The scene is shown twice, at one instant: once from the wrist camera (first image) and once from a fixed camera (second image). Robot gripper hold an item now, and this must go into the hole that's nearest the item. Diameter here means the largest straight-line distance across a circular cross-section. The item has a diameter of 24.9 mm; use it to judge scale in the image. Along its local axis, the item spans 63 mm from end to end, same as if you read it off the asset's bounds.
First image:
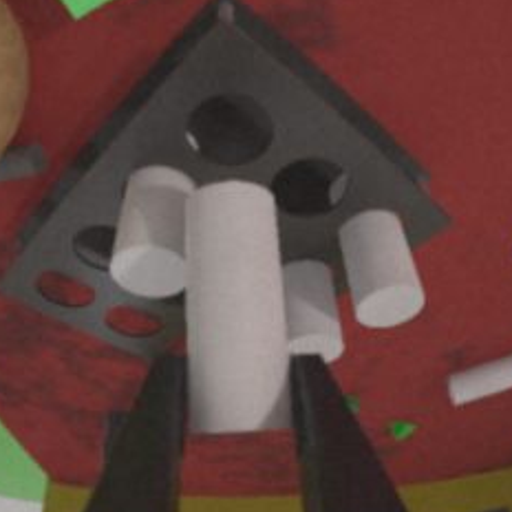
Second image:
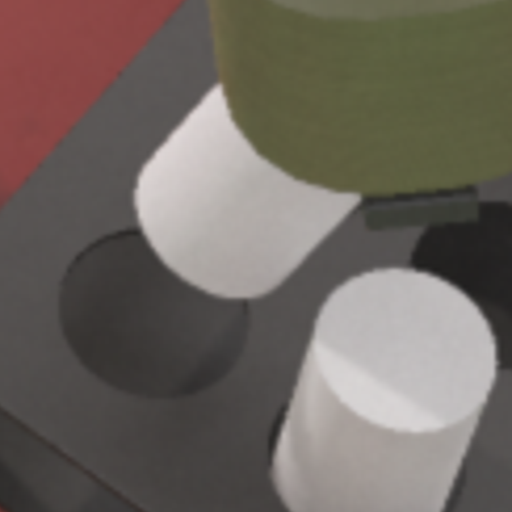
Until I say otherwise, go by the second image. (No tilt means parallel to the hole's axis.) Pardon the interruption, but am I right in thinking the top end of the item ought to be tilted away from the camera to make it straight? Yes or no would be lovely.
No

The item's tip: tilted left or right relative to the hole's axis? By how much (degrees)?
18° left

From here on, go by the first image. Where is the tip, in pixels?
(229, 200)

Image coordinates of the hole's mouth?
(229, 131)

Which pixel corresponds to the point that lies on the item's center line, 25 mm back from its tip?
(234, 285)

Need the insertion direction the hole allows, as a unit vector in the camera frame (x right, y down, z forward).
[0.00, -0.66, 0.75]

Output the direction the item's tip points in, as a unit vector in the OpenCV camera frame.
[-0.04, -0.88, 0.47]

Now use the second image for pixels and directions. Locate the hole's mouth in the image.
(153, 312)

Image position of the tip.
(212, 224)

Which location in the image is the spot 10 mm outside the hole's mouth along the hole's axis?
(161, 279)

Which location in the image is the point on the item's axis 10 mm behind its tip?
(245, 189)

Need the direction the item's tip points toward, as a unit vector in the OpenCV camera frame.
[-0.35, 0.60, 0.72]

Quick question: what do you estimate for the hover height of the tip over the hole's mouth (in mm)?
27

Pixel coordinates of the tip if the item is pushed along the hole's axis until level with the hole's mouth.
(188, 313)

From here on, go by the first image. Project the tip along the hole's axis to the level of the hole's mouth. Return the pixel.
(228, 144)

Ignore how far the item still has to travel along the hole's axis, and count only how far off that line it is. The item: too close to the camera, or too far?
Too far

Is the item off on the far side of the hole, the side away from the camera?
Yes

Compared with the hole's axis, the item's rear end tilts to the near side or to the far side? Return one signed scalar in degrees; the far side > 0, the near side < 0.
20

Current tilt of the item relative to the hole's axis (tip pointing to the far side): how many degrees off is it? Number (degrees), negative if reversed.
-20
